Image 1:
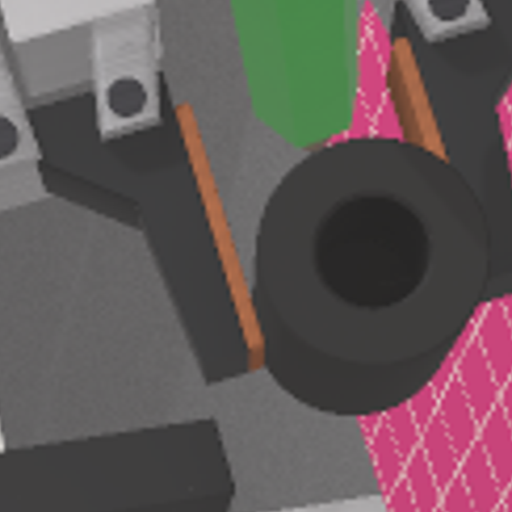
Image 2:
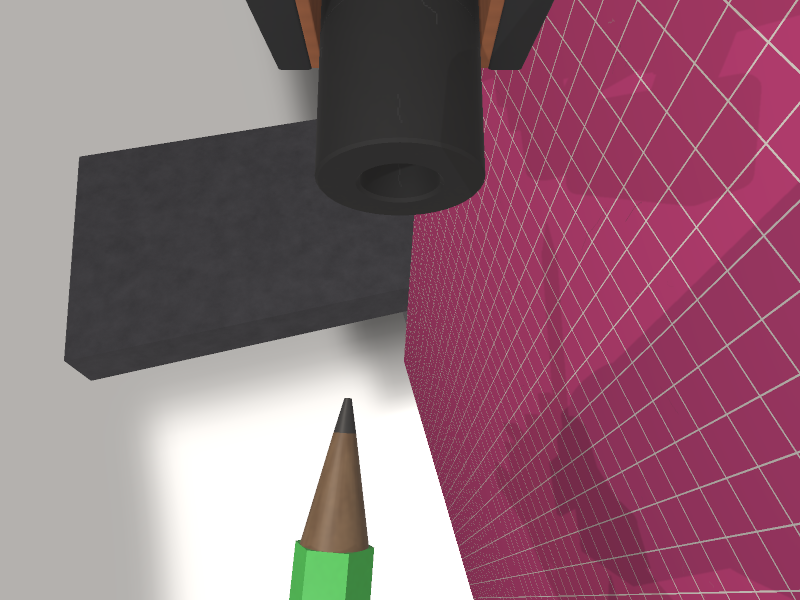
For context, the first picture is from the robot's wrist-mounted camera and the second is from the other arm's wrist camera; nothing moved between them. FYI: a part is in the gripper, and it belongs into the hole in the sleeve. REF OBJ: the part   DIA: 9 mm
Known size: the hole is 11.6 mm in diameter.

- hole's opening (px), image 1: (373, 250)
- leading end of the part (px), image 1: (313, 149)
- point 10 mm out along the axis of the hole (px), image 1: (380, 228)
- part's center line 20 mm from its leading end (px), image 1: (305, 80)
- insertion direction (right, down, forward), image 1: [0.04, 0.11, 0.99]
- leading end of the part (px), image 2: (348, 398)
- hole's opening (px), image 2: (400, 184)
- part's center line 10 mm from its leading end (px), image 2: (340, 485)
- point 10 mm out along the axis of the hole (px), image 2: (400, 251)
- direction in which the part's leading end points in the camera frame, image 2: [0.07, -0.97, 0.24]
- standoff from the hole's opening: 29.9 mm
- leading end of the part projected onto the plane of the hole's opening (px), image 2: (353, 169)
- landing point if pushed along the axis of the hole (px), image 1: (301, 226)

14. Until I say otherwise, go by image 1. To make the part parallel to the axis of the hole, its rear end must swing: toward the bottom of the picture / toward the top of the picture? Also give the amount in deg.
0 deg

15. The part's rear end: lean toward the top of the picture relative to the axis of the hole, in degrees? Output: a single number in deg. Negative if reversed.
0

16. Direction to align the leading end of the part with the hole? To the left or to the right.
right

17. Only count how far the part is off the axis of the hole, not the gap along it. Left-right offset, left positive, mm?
7.3 mm

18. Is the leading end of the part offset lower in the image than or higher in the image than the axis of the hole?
higher

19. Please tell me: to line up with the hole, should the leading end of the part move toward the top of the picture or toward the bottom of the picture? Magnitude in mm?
2.6 mm down

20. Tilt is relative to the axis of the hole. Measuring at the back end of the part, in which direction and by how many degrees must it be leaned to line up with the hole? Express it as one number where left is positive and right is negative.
-4°
